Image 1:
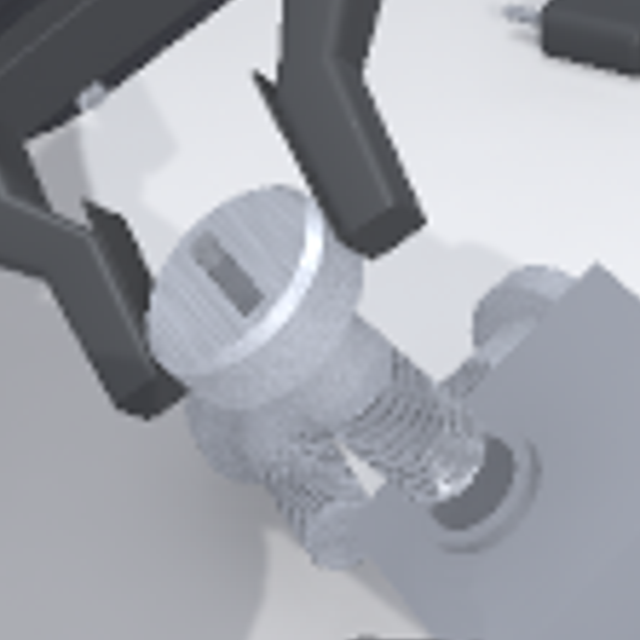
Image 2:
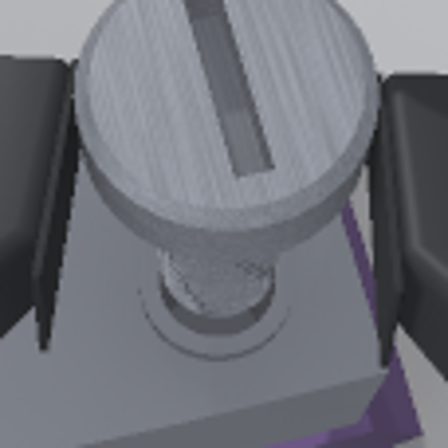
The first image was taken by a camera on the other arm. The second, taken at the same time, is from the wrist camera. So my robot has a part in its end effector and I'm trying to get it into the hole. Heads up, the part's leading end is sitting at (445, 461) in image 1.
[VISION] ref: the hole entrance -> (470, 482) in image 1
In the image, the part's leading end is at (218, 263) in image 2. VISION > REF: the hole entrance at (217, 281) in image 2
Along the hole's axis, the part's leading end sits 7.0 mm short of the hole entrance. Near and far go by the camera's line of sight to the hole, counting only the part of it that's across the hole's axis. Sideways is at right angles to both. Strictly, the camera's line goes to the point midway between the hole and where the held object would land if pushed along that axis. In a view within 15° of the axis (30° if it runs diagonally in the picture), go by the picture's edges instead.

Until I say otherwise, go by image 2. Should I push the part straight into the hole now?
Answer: Yes. It's lined up and straight, so guide it straight in.
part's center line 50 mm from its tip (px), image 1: (240, 285)
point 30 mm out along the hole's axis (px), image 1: (353, 387)
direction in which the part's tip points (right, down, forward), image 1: [0.51, 0.41, 0.75]
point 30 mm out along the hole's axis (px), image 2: (226, 198)
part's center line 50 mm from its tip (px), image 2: (226, 94)
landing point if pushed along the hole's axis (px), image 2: (216, 280)
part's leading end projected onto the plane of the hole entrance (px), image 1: (471, 482)
